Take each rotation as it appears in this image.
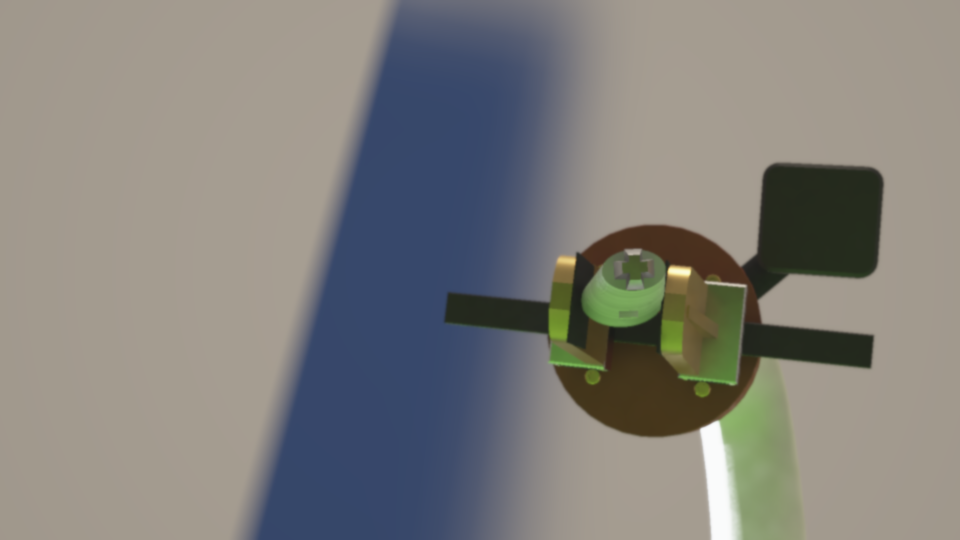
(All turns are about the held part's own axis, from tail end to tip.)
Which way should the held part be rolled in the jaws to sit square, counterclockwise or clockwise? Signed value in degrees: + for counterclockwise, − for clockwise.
-9
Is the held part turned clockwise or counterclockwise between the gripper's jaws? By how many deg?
Counterclockwise, 9°
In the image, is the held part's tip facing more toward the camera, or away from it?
Toward
